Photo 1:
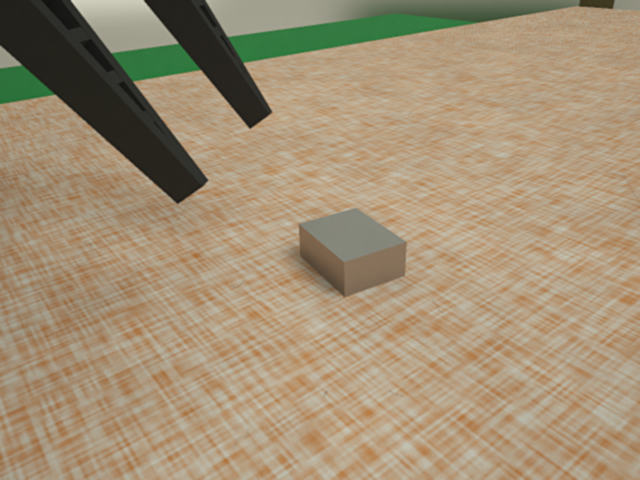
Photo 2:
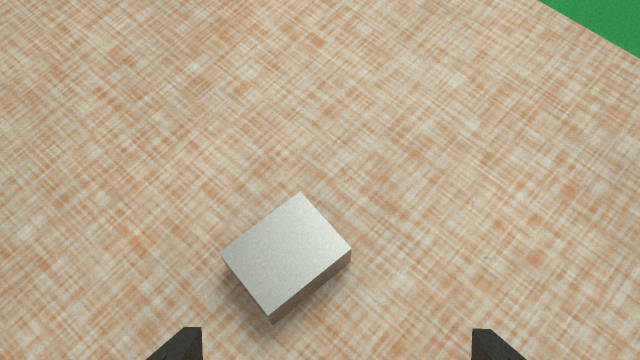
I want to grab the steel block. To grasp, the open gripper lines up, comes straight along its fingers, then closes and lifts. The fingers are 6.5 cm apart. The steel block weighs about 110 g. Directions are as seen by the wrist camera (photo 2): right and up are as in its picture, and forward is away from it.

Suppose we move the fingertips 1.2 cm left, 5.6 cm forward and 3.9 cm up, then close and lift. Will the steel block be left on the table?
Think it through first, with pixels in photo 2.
Open fingertips: [200, 185] and [391, 185]
Their height above the table: 2.0 cm
Way in: clear.
Between the pads: nothing. They close 0.3 cm short of it.
Answer: Yes

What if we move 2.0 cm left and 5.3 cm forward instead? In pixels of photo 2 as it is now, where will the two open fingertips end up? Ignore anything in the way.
[175, 300] and [368, 301]

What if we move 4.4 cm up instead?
[202, 167] and [471, 167]

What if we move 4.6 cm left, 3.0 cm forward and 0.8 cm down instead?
[68, 344] and [287, 346]

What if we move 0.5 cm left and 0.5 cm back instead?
[176, 353] and [455, 355]
